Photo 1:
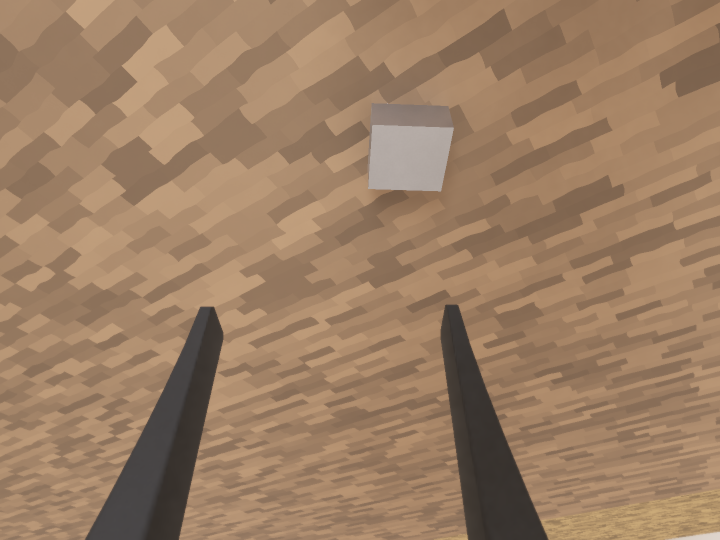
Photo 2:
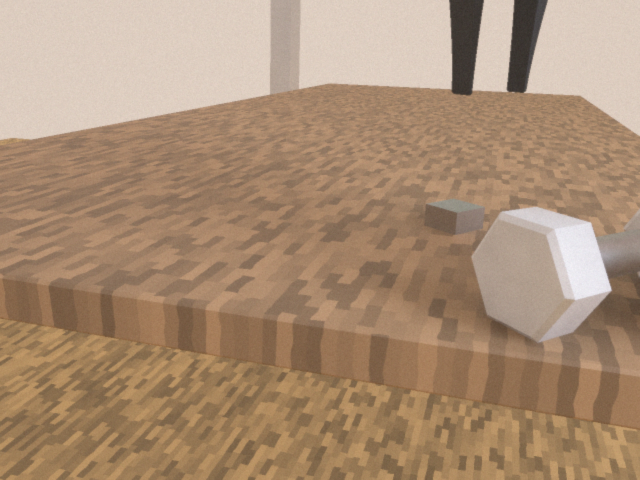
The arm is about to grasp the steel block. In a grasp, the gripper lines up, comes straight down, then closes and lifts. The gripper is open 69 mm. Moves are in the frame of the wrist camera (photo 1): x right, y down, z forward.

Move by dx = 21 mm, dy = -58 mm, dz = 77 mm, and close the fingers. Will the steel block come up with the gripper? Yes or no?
Yes

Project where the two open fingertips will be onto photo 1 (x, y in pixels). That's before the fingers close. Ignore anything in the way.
(312, 179) and (460, 178)

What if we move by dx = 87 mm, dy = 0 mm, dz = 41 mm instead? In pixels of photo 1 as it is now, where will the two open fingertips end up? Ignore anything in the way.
(470, 309) and (646, 308)

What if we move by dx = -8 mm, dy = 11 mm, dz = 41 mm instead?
(229, 338) and (405, 336)

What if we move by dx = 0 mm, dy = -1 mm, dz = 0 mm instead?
(218, 316) and (442, 315)

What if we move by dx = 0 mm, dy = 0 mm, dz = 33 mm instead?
(244, 310) and (427, 309)

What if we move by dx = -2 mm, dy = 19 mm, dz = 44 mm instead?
(246, 357) and (420, 356)

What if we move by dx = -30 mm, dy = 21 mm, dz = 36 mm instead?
(167, 365) and (347, 364)
